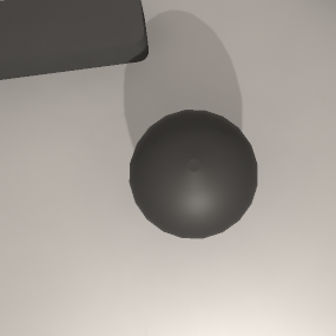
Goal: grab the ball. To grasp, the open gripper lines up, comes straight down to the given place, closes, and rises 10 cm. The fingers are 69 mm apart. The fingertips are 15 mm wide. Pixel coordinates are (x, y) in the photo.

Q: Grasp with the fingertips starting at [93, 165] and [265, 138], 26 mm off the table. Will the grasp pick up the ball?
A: Yes.
